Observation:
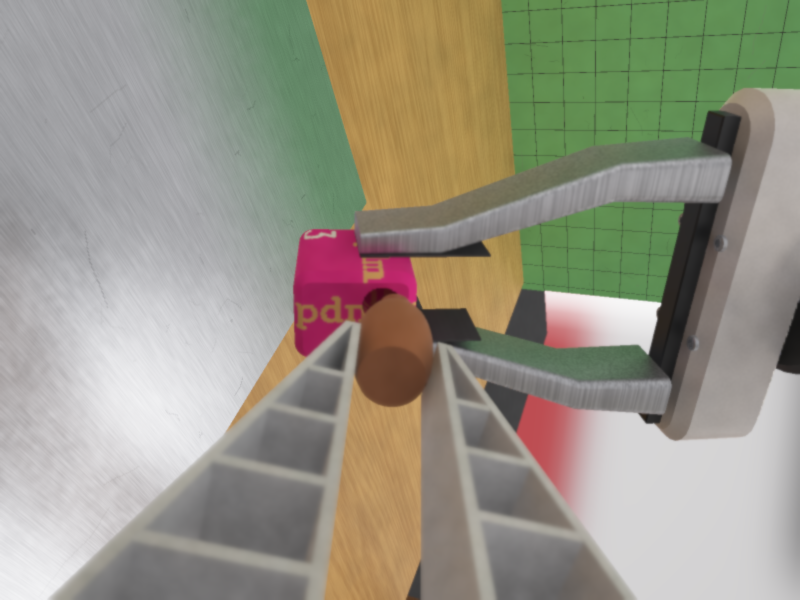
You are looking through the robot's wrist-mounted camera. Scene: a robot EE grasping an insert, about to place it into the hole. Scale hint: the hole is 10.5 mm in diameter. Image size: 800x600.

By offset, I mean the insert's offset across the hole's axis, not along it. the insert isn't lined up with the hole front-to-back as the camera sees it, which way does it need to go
forward, toward the camera
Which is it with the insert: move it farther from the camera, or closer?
Move it closer to the camera, 1.2 mm.
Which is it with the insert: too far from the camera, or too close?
Too far from the camera, 1.2 mm.
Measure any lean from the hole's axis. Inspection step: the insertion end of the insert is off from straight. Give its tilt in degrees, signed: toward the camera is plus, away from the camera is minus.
-4°
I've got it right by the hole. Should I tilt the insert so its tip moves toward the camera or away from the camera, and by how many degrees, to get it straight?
Tip toward the camera, 4°
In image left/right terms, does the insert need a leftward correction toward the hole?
Yes
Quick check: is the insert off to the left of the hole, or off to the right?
It's off to the right.
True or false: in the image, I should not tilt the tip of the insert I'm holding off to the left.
False
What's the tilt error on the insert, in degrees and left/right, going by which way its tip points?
5° right
